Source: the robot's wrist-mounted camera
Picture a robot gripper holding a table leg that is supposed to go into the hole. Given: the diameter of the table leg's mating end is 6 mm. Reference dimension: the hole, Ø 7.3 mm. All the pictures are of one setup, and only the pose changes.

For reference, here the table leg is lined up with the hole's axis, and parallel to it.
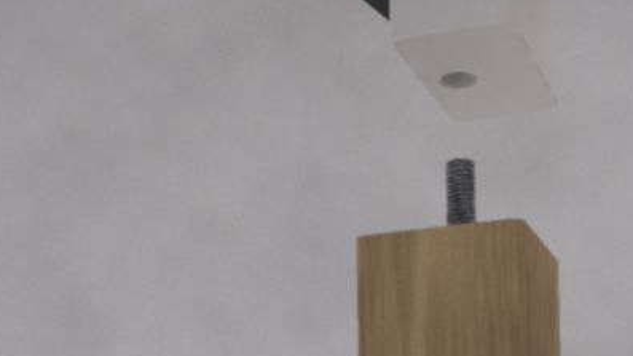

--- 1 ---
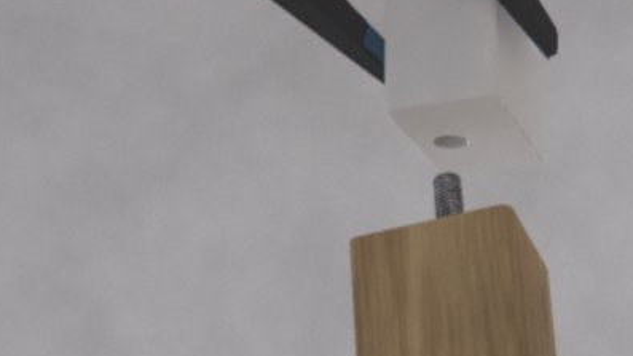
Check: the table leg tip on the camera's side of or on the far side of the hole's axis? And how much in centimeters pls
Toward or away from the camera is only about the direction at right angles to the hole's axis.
Camera's side, 1.05 cm

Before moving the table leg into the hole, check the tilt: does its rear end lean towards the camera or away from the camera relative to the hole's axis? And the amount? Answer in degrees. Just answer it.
Towards, 11 degrees
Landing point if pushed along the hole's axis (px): (446, 122)
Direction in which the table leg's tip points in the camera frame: [-0.07, -0.93, 0.35]

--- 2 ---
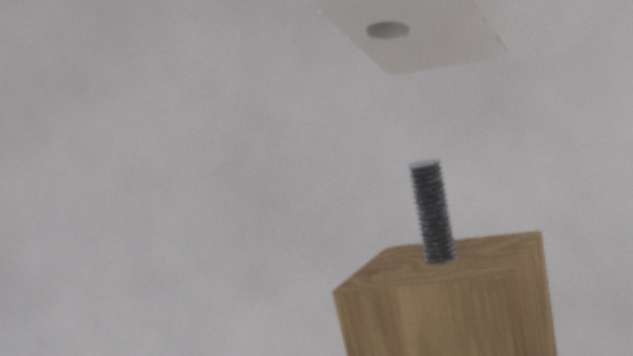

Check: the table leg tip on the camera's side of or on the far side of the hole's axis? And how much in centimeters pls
Far side, 0.95 cm

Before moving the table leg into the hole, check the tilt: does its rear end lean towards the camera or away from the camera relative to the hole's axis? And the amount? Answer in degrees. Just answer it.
Away, 24 degrees
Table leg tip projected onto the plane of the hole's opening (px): (419, 52)
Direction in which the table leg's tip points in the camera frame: [-0.16, -0.93, -0.34]

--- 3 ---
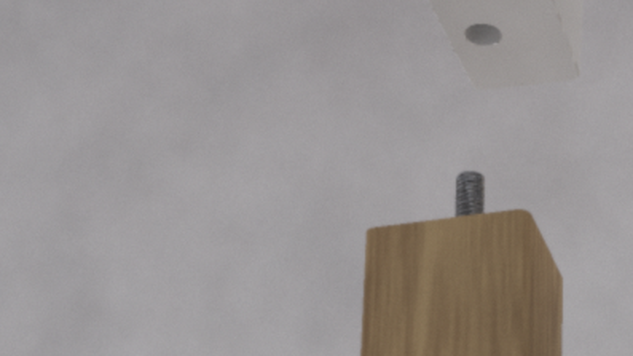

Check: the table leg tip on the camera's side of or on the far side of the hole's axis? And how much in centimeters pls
Far side, 1.06 cm

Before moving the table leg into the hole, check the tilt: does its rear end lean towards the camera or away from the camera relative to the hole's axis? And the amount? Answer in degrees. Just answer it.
Towards, 4 degrees
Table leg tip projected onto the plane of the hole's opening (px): (478, 65)
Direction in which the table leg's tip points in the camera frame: [0.02, -0.94, 0.34]

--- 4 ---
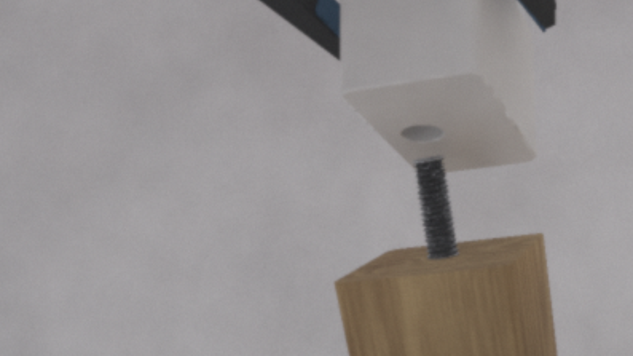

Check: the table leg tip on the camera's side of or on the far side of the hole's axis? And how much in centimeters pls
Far side, 0.33 cm

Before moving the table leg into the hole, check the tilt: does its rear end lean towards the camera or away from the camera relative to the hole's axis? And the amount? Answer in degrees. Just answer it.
Away, 25 degrees
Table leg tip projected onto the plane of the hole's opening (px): (427, 141)
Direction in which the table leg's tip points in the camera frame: [-0.15, -0.95, -0.27]

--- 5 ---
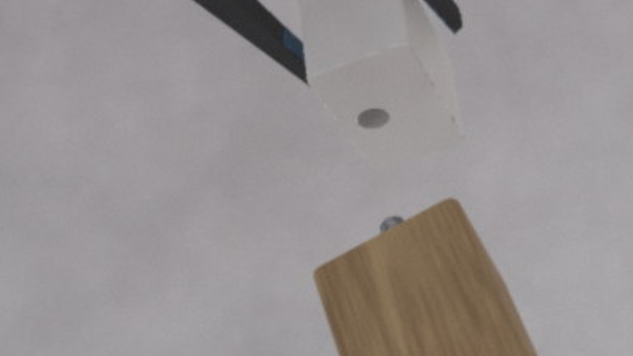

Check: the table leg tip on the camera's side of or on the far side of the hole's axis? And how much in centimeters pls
Camera's side, 0.12 cm

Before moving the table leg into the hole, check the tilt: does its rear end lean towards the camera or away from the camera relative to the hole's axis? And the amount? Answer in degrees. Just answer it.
Towards, 16 degrees
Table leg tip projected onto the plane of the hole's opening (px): (376, 115)
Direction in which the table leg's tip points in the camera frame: [-0.29, -0.73, 0.61]

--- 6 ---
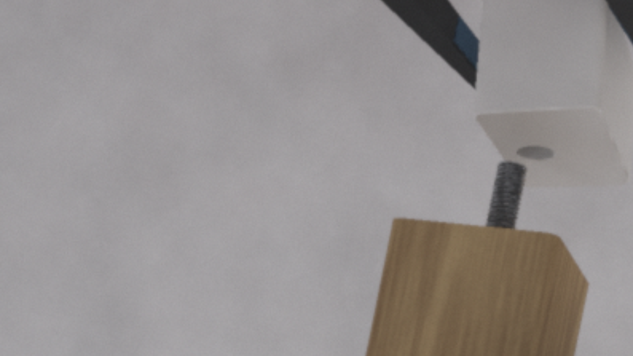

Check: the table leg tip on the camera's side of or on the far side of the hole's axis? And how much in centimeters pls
Camera's side, 0.36 cm

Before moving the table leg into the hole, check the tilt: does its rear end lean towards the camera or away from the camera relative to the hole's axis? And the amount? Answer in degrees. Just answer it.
0 degrees
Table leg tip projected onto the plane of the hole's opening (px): (514, 145)
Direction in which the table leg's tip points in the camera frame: [0.20, -0.97, 0.15]

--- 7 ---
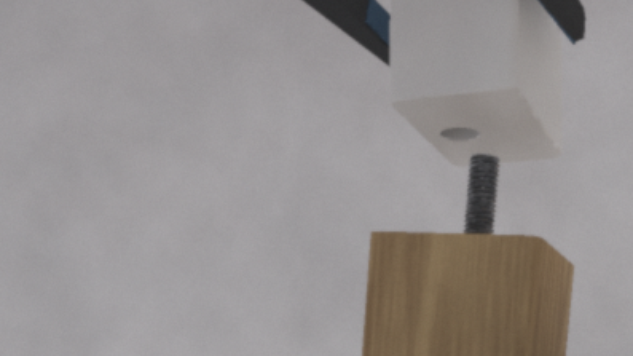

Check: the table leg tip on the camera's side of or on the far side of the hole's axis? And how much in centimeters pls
Camera's side, 0.10 cm

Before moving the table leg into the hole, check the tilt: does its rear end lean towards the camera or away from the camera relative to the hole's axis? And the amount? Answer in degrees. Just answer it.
Away, 3 degrees
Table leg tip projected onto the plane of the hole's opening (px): (485, 132)
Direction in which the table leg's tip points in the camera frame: [0.09, -1.00, 0.05]
